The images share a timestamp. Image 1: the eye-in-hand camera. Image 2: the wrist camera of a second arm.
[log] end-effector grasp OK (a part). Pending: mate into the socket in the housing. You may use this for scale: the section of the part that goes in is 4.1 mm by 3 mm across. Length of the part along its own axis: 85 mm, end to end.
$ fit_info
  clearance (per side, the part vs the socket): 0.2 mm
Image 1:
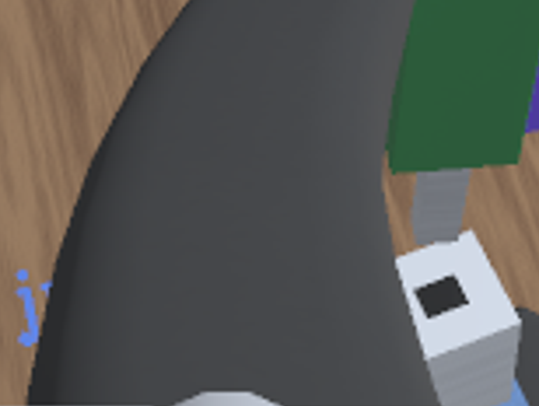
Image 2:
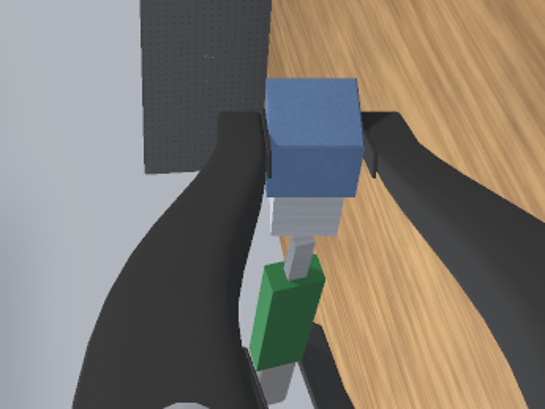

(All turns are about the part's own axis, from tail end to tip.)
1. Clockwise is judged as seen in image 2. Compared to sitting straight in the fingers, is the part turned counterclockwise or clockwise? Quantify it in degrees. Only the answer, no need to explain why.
Clockwise, 8°

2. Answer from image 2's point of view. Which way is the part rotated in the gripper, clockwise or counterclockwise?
Clockwise

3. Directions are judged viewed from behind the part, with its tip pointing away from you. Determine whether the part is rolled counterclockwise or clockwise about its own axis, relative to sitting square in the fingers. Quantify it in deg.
Counterclockwise, 8°
